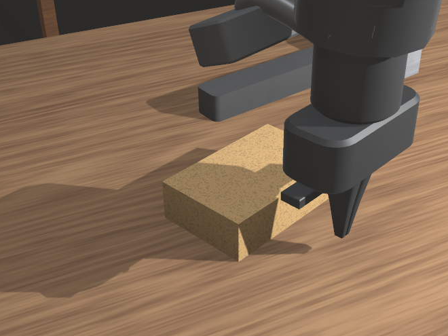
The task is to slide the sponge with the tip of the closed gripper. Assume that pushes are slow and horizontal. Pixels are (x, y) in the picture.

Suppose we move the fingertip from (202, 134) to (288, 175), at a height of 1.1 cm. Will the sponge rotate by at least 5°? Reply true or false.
true
